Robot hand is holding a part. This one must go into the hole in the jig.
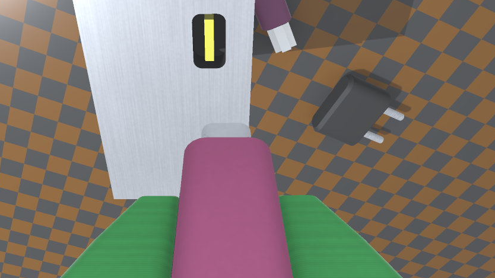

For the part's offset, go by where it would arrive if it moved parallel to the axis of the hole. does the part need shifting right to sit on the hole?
no

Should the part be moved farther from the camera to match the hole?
No
